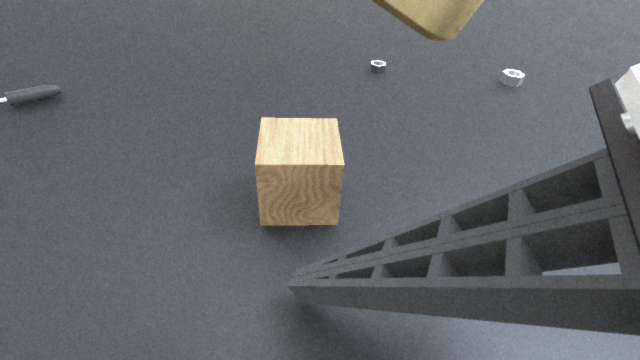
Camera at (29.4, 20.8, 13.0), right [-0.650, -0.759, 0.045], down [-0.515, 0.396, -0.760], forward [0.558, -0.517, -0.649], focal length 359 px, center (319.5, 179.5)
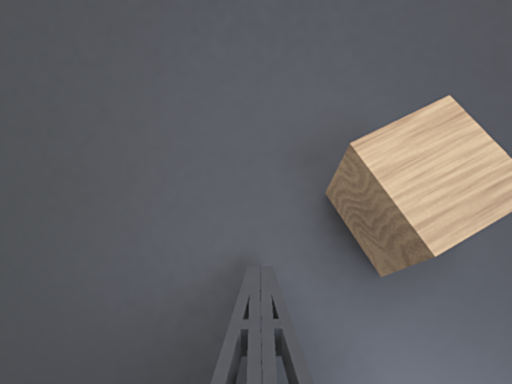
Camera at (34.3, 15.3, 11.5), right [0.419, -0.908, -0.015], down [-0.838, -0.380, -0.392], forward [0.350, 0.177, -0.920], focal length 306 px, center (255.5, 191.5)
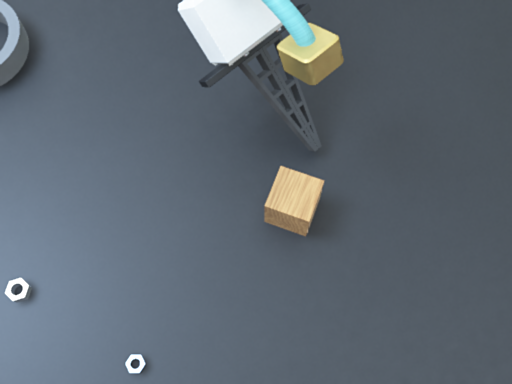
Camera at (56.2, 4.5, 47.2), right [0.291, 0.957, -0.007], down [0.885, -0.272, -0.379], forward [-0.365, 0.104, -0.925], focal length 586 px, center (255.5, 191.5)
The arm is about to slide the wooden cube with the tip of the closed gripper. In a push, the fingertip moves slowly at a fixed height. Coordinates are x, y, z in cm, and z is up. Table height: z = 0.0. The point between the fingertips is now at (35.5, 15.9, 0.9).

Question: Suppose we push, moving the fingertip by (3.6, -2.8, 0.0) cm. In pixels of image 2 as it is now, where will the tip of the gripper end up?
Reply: (372, 219)

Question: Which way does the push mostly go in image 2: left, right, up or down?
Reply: right

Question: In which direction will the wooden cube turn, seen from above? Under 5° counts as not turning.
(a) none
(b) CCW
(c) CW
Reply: a

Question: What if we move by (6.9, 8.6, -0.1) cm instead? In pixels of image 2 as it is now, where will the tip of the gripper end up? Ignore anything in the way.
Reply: (153, 61)
